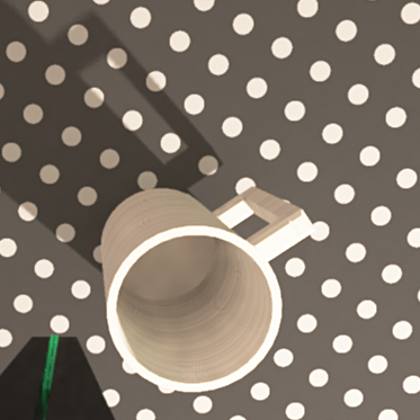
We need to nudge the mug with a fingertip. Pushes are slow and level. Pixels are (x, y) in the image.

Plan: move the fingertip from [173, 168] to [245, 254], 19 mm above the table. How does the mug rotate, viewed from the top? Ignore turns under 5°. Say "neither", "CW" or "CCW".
CW
